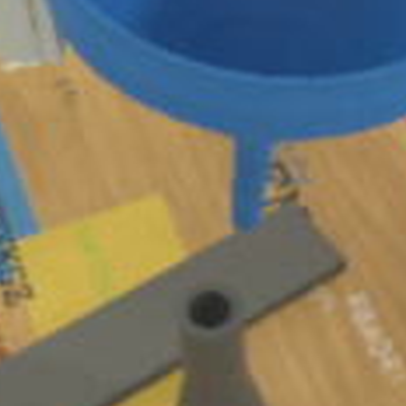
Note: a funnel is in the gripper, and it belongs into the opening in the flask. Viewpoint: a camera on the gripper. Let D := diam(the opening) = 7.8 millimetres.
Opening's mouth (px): [209, 309]
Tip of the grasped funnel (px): [245, 219]
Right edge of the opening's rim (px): [232, 307]
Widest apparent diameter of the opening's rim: 45 px
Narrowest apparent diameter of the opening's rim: 38 px
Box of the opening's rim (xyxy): [186, 290, 232, 328]
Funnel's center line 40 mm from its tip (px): [262, 62]
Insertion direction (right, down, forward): [0.01, 0.59, 0.81]
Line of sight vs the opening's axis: 33 deg
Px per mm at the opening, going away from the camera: 4.9
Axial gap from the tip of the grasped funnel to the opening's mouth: 11.1 mm
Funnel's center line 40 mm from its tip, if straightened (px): [235, 51]
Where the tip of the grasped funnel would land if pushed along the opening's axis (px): [247, 256]

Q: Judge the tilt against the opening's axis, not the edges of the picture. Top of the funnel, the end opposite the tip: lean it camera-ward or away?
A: Away

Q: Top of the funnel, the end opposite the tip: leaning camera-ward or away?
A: Camera-ward

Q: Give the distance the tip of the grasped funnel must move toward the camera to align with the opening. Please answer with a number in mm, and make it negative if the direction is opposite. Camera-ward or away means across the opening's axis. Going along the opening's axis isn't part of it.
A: 10.4

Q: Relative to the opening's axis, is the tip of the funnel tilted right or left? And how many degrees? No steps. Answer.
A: Left, 5 deg
